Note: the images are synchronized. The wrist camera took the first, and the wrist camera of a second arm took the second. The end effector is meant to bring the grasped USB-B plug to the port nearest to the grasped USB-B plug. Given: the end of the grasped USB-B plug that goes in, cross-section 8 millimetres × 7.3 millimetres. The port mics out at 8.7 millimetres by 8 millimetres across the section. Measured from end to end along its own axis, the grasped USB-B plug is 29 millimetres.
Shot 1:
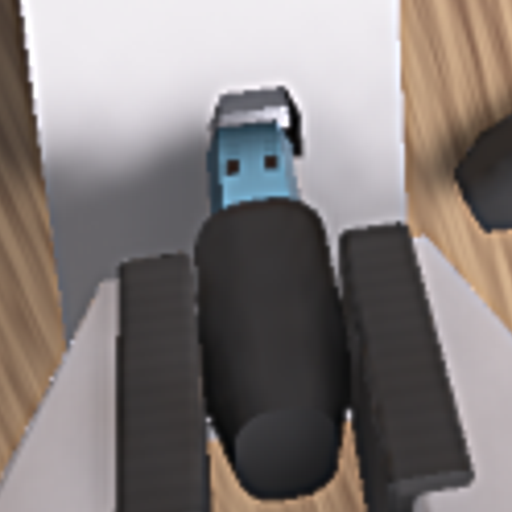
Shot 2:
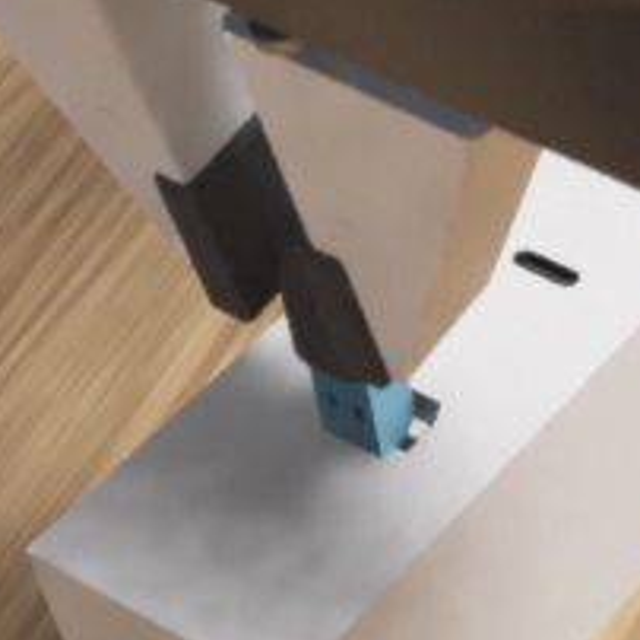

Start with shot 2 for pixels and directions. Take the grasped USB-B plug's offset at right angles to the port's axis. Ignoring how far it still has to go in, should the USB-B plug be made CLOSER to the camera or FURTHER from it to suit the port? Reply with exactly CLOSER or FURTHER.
FURTHER
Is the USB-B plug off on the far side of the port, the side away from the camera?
No
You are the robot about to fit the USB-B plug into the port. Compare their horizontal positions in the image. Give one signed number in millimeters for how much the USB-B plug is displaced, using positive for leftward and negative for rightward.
+3 mm
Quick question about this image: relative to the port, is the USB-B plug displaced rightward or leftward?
It's displaced leftward.
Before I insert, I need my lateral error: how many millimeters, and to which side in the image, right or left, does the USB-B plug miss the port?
3 mm, left
